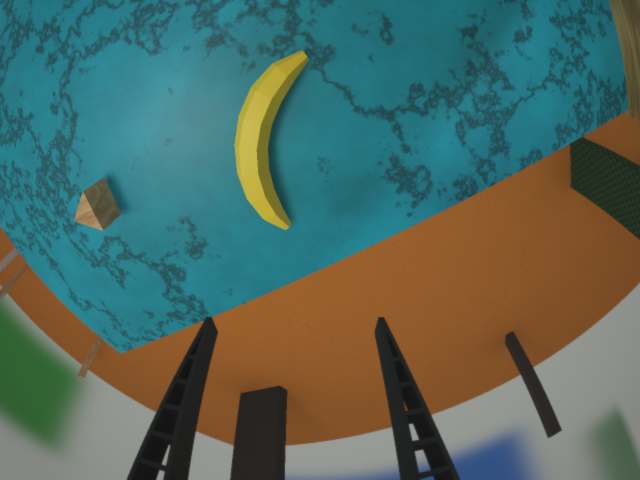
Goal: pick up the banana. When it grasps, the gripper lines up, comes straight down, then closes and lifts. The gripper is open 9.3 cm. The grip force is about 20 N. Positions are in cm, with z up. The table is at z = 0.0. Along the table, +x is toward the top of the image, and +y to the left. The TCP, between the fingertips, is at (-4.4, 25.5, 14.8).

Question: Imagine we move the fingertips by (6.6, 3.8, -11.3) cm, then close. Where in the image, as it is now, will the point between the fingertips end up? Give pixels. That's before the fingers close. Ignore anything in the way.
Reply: (249, 154)

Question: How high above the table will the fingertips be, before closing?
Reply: 3.4 cm

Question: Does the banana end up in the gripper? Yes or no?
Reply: No
